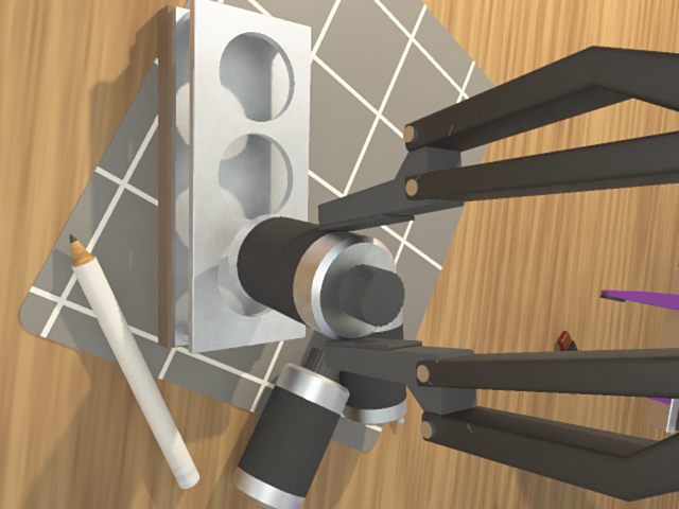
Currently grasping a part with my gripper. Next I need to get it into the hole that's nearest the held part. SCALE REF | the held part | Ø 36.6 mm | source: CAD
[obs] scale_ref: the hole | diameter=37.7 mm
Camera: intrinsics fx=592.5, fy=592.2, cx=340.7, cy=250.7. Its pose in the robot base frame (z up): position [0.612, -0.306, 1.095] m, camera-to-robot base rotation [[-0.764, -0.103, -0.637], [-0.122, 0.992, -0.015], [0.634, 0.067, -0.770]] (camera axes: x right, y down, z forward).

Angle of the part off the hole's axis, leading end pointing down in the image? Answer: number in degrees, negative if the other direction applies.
-6

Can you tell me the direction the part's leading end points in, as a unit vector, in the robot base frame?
[-0.04, -0.10, -0.99]

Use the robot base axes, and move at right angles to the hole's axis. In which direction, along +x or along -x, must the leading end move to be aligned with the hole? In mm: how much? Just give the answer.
-x, 3.5 mm

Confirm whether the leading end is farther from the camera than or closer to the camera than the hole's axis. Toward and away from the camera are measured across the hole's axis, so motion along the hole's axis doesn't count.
closer

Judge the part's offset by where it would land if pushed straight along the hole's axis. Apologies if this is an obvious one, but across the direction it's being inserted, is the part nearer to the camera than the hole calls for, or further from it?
nearer

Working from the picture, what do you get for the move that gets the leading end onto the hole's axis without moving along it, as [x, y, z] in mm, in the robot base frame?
[-3.5, 8.1, 0.0]

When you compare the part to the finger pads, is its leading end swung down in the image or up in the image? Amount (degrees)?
up, 14 degrees

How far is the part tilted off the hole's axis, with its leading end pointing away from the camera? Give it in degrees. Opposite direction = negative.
2

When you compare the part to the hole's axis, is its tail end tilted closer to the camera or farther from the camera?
closer
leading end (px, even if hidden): x=266, y=257
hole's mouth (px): x=256, y=274
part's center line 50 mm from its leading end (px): x=335, y=281
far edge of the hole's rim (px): x=290, y=279
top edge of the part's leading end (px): x=274, y=219
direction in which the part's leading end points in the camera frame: [-0.59, -0.17, 0.79]
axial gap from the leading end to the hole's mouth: 11.8 mm
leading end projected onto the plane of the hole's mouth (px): x=251, y=255
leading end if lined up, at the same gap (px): x=270, y=277
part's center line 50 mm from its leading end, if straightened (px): x=342, y=267
